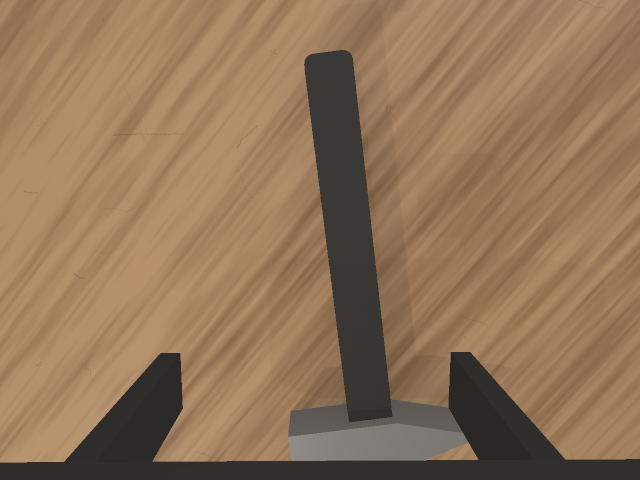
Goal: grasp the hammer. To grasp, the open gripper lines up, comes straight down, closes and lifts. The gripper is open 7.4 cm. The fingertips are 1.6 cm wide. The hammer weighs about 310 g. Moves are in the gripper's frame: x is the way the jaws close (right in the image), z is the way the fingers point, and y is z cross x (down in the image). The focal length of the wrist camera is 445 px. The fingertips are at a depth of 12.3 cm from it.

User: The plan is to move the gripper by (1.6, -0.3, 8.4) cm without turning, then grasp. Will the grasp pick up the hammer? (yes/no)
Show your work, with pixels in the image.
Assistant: Open fingertips: (270, 293) and (430, 292)
Their height above the table: 0.9 cm
Way in: clear.
The fingers overlap it by 0.8 cm from their tips.
Width at the pads: 2.2 cm
Once gripped, the pads press on it head-on.
Weight: about 310 g
Center of mass: (363, 415), 6.0 cm horizontally from the middle of where it's gripped
The pads can hold that.
Answer: yes

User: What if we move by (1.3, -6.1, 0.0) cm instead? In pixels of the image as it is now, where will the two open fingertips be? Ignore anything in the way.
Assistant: (223, 155) and (510, 156)

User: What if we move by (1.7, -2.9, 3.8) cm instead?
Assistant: (259, 252) and (468, 252)

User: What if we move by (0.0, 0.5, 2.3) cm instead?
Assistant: (201, 363) and (427, 362)

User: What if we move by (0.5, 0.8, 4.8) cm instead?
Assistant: (232, 343) and (423, 342)
